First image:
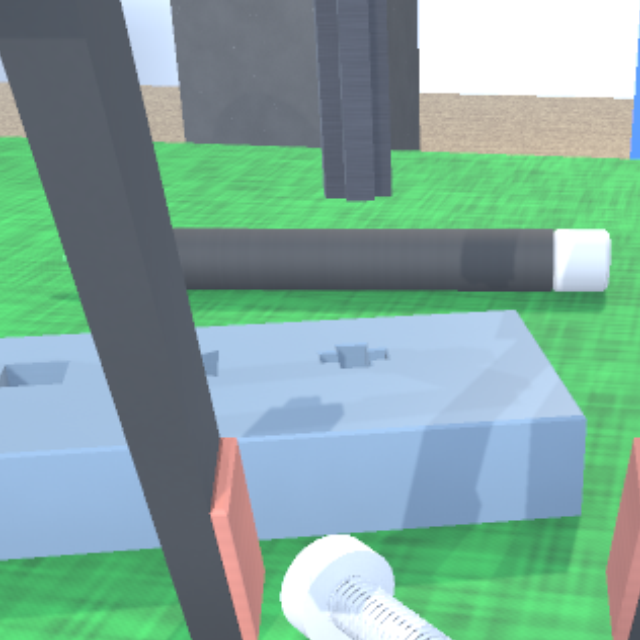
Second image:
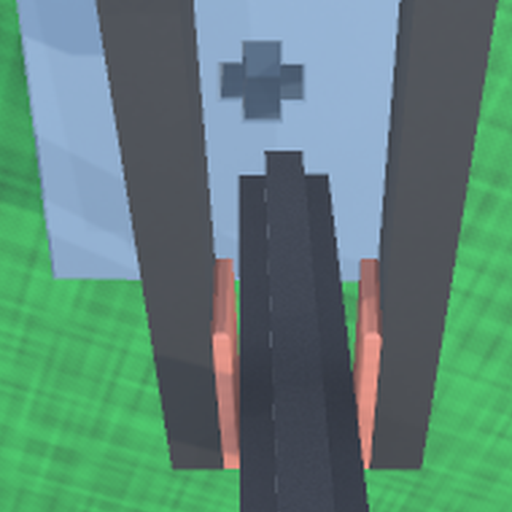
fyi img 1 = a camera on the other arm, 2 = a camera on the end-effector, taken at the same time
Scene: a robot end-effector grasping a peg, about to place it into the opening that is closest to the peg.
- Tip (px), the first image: (357, 194)
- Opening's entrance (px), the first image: (353, 355)
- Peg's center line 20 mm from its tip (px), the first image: (352, 71)
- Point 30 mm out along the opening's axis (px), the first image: (346, 187)
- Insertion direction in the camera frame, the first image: [0.01, 0.87, 0.50]
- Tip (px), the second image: (283, 190)
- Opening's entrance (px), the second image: (261, 82)
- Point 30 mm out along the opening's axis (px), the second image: (256, 182)
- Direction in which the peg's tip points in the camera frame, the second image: [-0.04, -0.61, 0.79]
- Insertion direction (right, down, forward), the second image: [0.00, -0.61, 0.79]
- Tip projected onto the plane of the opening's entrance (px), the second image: (285, 97)
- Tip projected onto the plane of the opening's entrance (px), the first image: (363, 347)
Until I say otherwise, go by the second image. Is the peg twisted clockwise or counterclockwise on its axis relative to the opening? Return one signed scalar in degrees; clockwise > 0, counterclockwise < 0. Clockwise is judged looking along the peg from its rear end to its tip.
-1
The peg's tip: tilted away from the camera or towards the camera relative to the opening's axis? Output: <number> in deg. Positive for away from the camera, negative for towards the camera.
0
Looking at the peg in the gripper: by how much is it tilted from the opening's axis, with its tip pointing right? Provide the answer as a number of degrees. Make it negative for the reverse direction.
-2
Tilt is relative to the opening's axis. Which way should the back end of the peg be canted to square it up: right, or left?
It should be canted left.
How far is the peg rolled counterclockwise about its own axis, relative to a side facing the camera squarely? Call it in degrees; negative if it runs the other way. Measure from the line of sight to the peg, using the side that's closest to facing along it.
-3
